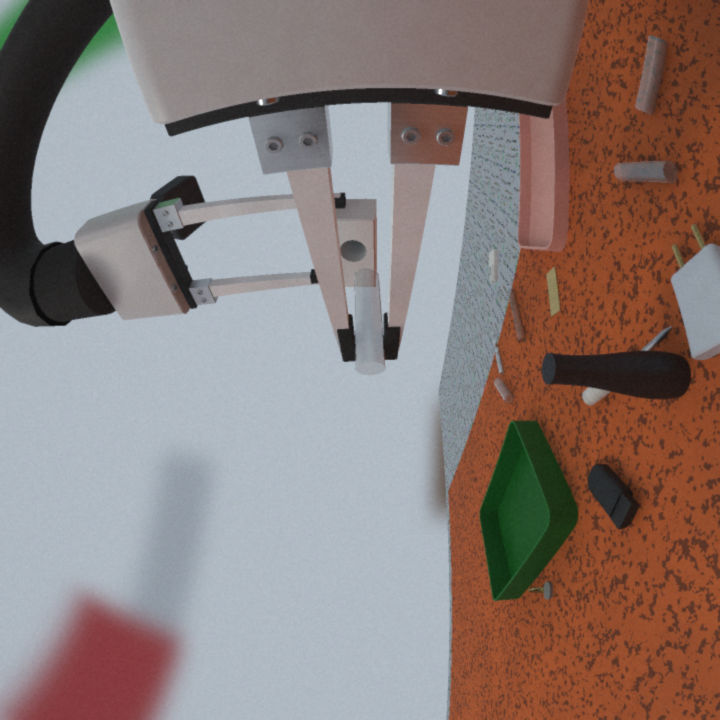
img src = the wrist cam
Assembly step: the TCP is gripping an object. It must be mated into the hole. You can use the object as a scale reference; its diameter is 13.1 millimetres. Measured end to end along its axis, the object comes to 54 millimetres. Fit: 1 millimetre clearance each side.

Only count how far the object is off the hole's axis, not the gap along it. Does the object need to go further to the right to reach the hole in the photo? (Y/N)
N
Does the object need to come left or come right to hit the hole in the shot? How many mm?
Left, 8.9 mm
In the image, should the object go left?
Yes
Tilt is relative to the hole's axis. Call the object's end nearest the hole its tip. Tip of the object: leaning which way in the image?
Left
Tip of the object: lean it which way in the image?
Right
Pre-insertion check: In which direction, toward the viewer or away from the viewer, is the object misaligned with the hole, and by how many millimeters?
Away from the viewer, 1.8 mm
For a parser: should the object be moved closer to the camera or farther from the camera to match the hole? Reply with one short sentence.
It should be moved closer to the camera.
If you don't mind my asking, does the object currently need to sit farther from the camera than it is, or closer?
closer
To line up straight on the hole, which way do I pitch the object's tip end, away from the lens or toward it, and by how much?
Away from the lens, 8°
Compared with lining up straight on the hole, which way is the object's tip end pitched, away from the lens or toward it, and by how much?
Toward the lens, 8°
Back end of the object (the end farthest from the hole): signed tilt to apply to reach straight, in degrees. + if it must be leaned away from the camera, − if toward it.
-8°
